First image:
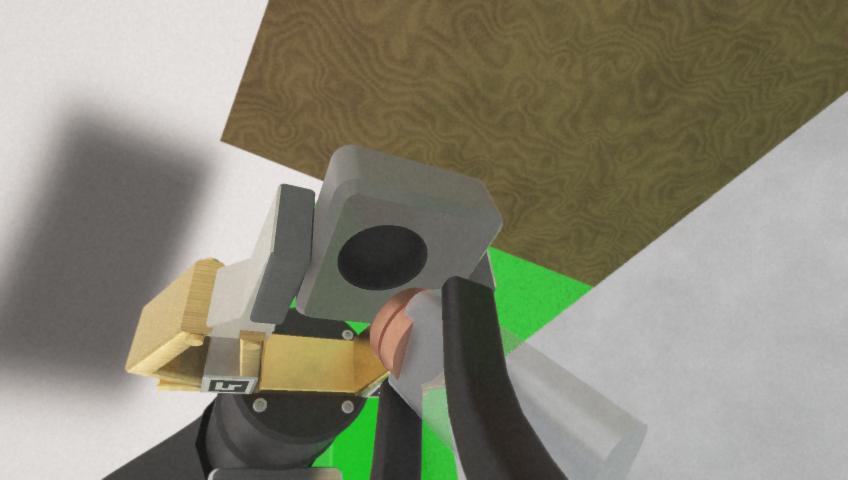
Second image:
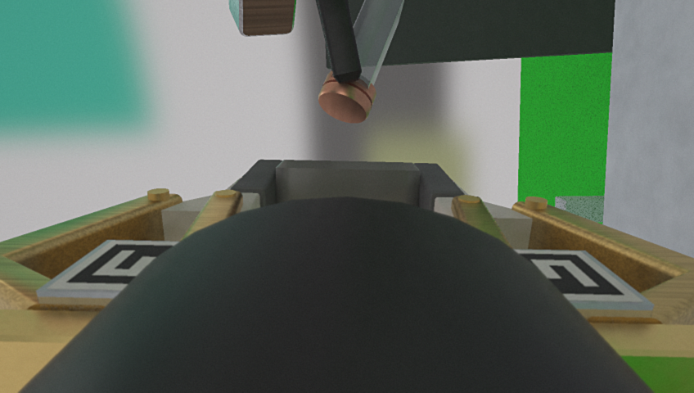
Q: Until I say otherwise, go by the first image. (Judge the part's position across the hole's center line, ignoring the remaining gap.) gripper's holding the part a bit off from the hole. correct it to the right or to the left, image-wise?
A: to the left

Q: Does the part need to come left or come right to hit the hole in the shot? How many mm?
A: Left, 1.9 mm

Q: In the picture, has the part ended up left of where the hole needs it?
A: No

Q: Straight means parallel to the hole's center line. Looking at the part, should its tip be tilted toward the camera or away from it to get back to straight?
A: toward

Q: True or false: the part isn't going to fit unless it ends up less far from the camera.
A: True

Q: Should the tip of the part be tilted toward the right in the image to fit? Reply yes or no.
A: yes

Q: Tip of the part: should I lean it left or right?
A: Right.

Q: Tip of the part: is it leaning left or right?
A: Left.
